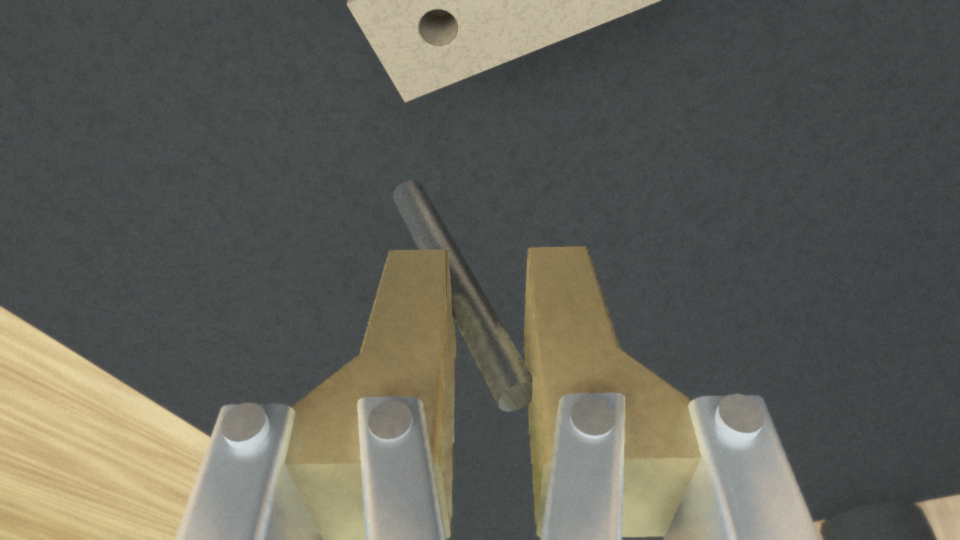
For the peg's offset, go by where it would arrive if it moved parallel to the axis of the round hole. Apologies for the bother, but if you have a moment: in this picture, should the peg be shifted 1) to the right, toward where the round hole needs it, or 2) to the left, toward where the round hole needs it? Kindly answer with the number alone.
1
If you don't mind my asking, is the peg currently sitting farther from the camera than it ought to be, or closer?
farther
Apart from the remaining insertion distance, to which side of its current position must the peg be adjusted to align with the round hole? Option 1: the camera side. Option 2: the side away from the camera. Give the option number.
1
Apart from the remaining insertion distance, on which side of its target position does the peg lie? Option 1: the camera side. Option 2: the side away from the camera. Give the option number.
2
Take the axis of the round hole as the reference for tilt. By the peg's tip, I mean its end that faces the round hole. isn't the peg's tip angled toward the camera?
no
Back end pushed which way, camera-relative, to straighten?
Away from the camera.
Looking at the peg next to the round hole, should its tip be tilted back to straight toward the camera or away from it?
Its tip should be tilted back toward the camera.
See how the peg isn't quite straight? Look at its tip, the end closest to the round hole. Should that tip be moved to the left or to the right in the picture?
Right
